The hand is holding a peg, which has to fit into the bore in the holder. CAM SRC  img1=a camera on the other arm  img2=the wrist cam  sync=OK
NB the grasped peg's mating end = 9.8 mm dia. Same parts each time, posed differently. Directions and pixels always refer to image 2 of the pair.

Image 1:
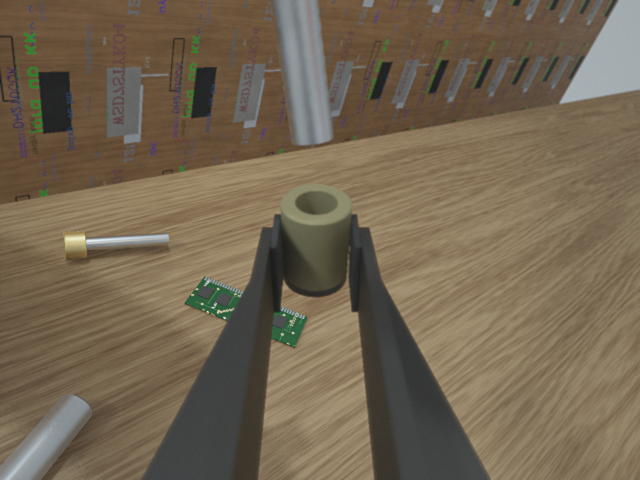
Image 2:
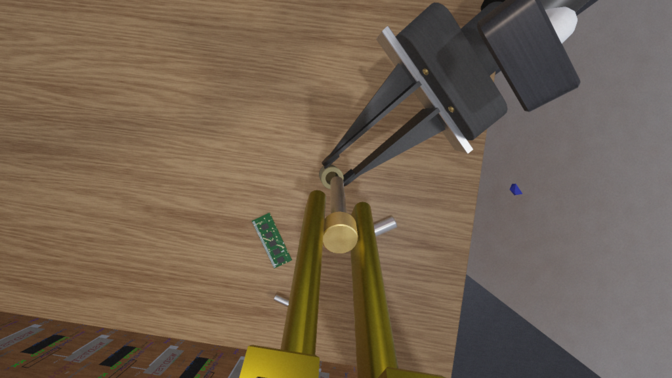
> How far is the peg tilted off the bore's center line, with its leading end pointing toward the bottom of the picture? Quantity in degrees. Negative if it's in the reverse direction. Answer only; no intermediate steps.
-16
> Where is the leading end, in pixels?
[336, 182]
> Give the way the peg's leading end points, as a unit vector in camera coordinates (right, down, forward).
[-0.02, -0.46, 0.89]

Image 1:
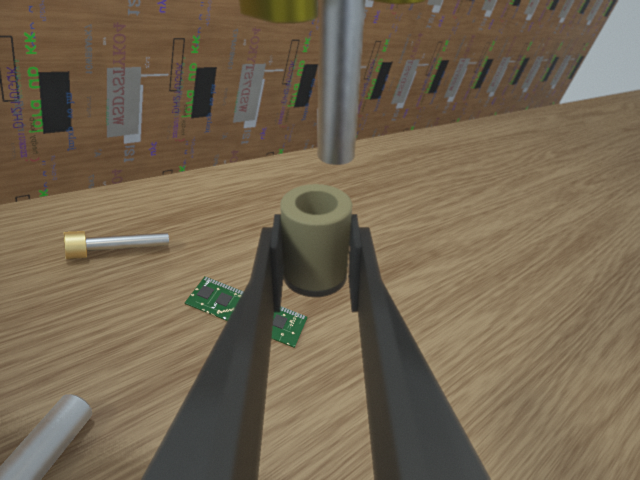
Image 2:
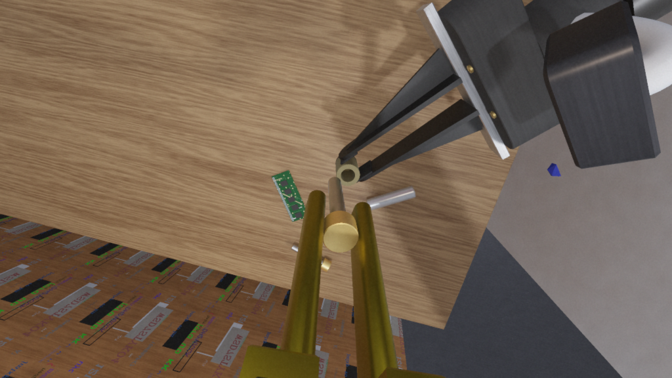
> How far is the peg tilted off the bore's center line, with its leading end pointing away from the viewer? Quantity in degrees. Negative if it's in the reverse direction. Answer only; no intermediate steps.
1
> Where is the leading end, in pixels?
[334, 182]
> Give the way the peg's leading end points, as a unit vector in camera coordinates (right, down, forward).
[-0.05, -0.44, 0.89]

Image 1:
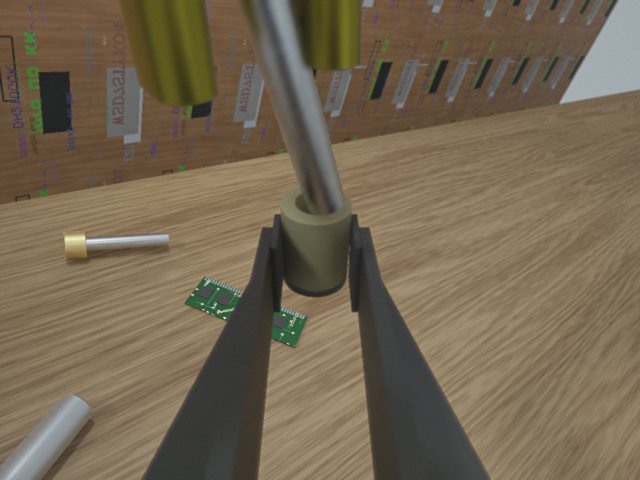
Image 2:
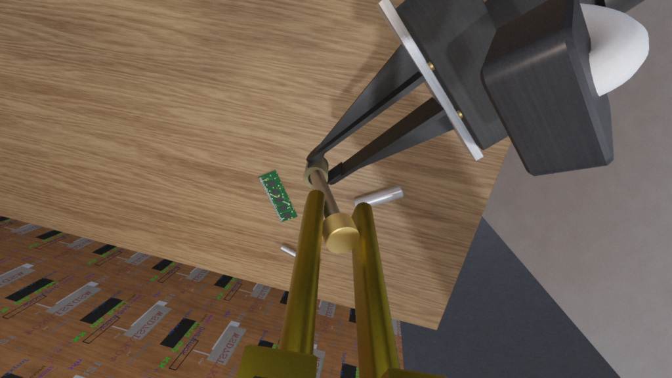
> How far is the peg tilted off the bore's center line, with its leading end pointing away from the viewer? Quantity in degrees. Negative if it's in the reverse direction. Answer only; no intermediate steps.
-3
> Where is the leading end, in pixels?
[316, 175]
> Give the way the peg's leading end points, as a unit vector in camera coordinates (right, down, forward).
[-0.26, -0.55, 0.80]

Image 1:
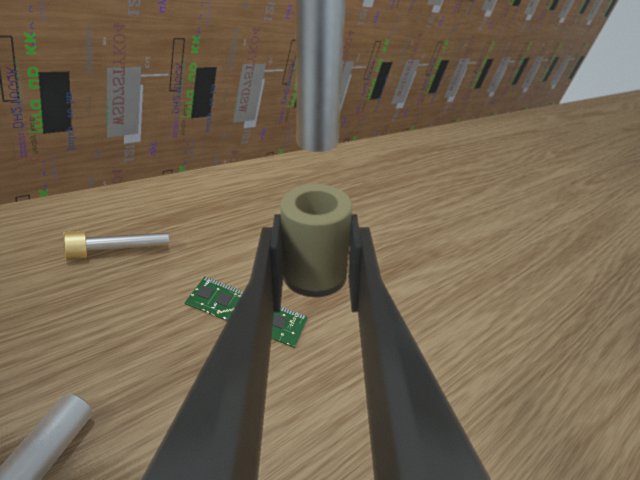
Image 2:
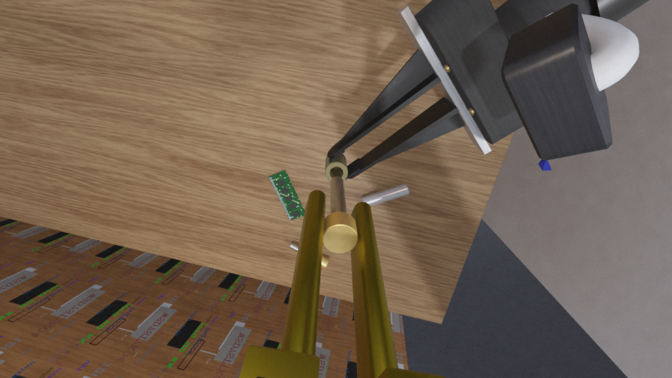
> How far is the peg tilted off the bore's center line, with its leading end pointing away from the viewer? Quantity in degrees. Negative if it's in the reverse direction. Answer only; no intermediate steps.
0
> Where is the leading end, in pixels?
[336, 182]
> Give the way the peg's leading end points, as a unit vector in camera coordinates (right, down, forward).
[-0.02, -0.46, 0.89]
